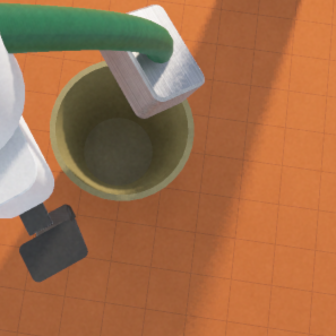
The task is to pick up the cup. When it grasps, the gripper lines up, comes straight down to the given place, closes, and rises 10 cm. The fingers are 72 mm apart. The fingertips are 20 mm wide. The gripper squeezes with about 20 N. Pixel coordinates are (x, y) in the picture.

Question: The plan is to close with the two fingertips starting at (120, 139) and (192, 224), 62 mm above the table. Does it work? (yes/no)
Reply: yes
